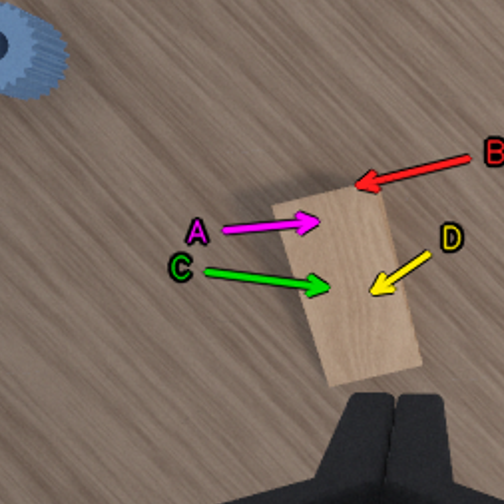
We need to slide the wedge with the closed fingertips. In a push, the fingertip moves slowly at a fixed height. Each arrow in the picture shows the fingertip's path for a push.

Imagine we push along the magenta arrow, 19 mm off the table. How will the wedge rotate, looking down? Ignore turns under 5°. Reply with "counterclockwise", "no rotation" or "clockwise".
clockwise
